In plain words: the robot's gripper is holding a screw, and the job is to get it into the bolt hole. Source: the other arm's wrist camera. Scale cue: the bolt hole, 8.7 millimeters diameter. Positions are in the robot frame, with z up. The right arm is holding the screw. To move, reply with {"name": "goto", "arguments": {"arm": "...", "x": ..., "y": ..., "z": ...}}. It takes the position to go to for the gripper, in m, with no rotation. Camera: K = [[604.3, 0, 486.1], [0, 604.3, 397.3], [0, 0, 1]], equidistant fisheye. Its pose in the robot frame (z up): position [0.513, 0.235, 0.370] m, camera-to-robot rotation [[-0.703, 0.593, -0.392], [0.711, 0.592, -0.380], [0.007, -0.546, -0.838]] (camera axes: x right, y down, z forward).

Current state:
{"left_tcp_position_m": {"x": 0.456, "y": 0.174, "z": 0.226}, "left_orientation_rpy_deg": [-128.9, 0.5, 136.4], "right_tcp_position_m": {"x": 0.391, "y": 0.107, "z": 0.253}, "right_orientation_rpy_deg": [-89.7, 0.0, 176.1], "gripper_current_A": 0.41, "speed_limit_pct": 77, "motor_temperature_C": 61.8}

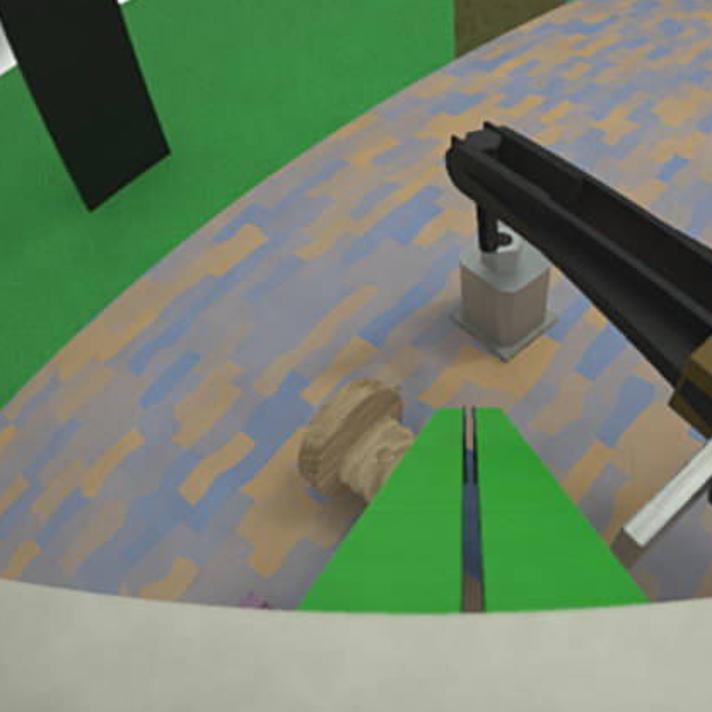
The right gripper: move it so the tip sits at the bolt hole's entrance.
{"name": "goto", "arguments": {"arm": "right", "x": 0.383, "y": 0.106, "z": 0.251}}

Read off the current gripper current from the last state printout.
0.41 A
